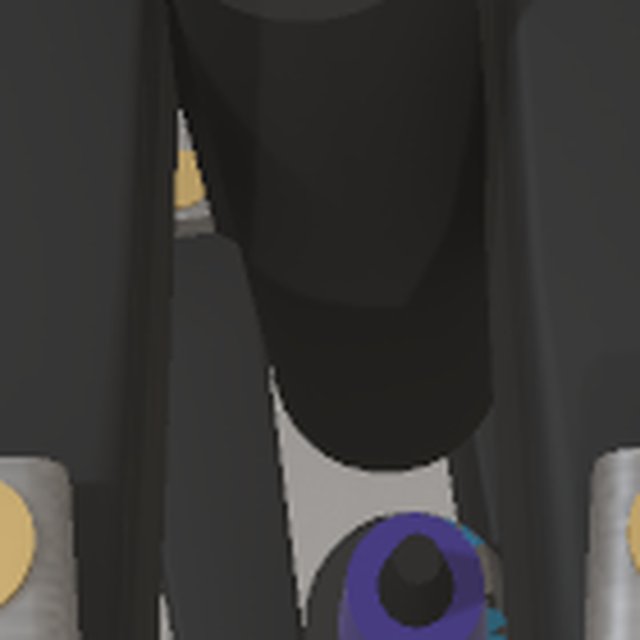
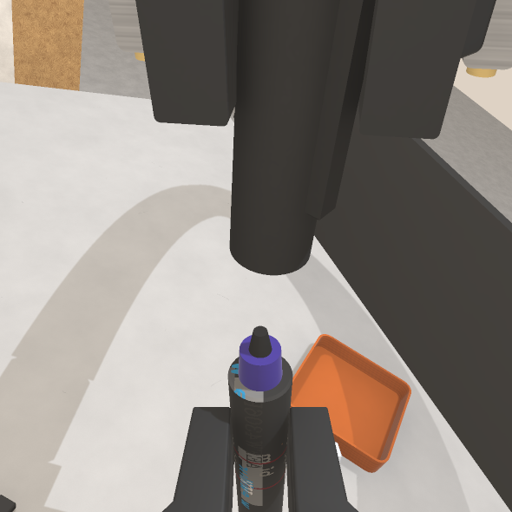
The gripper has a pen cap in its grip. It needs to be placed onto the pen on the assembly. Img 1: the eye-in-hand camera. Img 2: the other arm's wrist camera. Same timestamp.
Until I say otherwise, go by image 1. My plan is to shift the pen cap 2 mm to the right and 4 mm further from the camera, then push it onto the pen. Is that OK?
No. That move goes the wrong way. Swing the pen cap's tail end 4° to the right, pivoting on its leading end. Move the pen cap 2 mm to the right and 4 mm nearer to the camera. Then slide it straight on.
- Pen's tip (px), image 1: [417, 558]
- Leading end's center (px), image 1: [388, 353]
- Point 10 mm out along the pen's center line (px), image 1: [421, 504]
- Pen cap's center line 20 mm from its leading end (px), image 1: [363, 204]
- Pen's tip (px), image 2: [260, 331]
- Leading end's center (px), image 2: [269, 249]
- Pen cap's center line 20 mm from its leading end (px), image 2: [283, 127]
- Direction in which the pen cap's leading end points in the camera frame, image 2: [-0.08, 0.70, 0.71]
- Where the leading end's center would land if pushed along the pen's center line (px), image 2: [268, 346]
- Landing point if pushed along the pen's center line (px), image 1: [382, 495]
